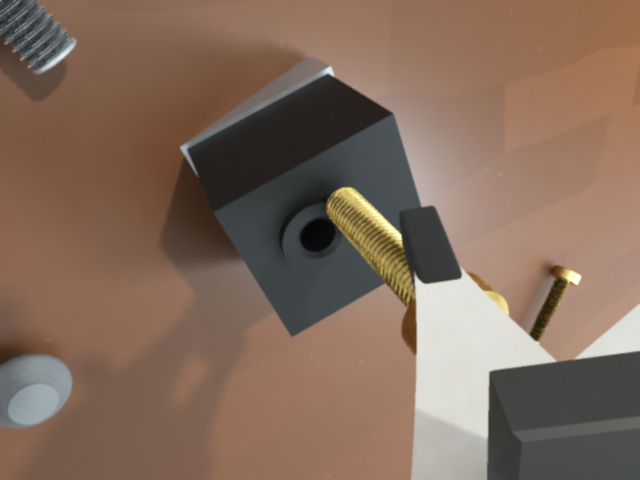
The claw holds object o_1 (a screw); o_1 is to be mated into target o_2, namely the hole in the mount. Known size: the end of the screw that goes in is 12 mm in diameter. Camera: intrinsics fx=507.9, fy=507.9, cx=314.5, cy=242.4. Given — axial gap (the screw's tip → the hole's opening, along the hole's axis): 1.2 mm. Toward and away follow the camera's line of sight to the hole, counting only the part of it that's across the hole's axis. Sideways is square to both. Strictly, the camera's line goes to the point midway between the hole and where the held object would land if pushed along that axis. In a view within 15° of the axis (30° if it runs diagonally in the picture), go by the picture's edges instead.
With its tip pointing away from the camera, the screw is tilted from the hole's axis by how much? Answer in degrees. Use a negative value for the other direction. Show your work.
If it were straight, the screw would be seen about 36° from end-on
It's seen about 37° from end-on
Its rear end leans 37 - 36 = 1° away from the camera, so its tip points towards the camera
Answer: -1
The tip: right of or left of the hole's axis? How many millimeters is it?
12.7 mm right
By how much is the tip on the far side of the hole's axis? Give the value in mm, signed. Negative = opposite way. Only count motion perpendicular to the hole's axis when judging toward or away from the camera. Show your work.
Tip at (342, 203), hole at (319, 238)
Gap along the axis ≈ 1.2 mm
Pushed straight in, it lands at (341, 202)
Its miss has a component of 14.8 px towards the camera
Scale that way ≈ 2.5 px/mm
Offset = 14.8 / 2.5 = 5.9 mm
Answer: -5.9
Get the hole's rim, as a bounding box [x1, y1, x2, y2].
[301, 221, 337, 254]
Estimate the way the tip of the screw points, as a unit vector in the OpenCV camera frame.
[-0.36, -0.50, 0.79]
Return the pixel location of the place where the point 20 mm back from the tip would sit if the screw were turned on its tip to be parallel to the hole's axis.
(369, 233)
